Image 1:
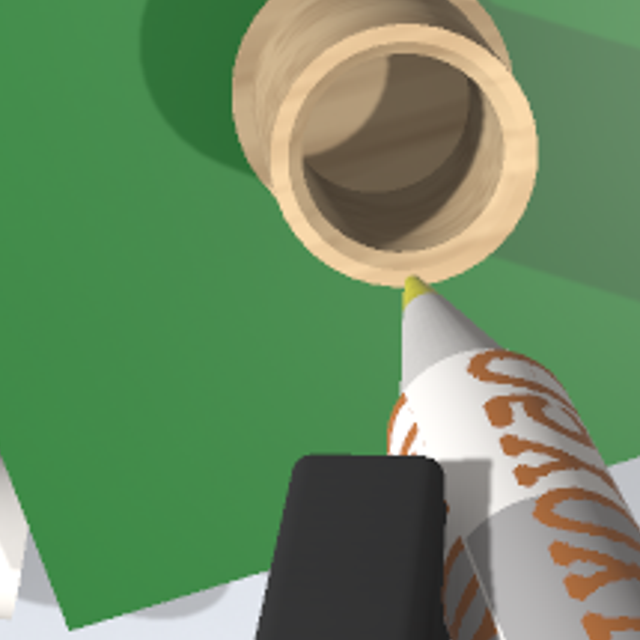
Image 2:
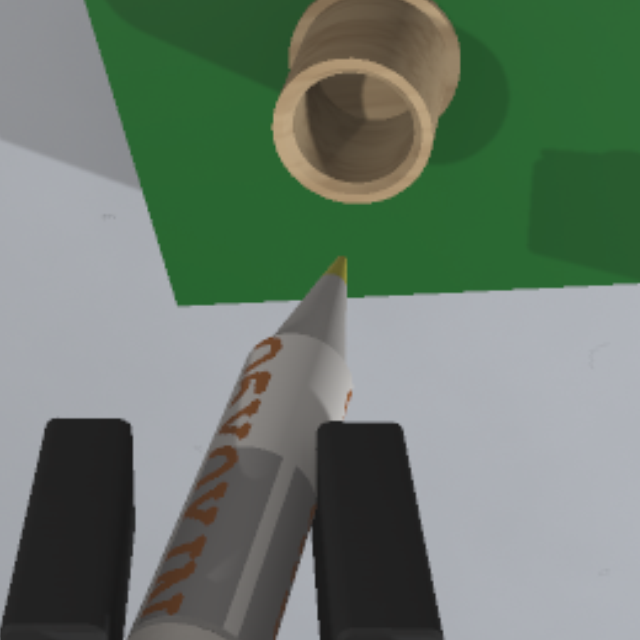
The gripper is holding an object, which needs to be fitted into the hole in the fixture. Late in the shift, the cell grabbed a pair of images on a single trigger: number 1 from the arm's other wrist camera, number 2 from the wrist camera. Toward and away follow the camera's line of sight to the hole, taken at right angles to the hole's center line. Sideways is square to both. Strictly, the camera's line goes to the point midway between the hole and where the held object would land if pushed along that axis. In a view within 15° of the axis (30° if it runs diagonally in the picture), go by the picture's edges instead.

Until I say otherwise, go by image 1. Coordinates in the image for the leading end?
(412, 282)
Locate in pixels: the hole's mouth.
(405, 158)
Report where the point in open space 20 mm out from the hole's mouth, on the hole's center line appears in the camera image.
(435, 215)
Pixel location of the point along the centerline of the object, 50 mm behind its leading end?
(538, 564)
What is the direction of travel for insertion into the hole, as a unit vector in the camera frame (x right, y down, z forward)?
[-0.22, -0.40, 0.89]
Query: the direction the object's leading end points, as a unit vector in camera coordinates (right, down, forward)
[-0.24, -0.46, 0.85]
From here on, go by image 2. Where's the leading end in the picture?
(341, 260)
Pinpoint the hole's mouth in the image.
(351, 134)
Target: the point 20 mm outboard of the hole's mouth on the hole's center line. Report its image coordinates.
(331, 198)
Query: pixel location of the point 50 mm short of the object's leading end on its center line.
(262, 476)
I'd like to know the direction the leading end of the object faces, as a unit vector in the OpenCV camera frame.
[0.25, -0.61, 0.75]
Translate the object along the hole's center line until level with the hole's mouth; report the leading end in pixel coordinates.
(378, 133)
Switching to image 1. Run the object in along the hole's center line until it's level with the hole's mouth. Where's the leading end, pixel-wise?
(361, 167)
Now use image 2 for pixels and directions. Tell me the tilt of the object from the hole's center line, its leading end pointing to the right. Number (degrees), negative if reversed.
2
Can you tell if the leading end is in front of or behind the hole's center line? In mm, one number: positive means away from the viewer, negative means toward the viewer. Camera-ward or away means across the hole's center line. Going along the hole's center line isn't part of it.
-1.5
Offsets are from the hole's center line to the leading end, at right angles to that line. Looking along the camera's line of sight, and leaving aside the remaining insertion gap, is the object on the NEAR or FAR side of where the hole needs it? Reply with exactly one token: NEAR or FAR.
NEAR
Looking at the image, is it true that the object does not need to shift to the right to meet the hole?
Yes
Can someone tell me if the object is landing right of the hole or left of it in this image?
It's landing right of it.
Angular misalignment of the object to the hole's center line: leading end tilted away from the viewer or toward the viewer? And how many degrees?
away, 4°
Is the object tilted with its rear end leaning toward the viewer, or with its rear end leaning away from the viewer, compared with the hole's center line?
toward
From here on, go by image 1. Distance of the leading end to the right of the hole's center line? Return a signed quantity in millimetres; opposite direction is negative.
-4.4
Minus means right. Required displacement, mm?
-4.4 mm
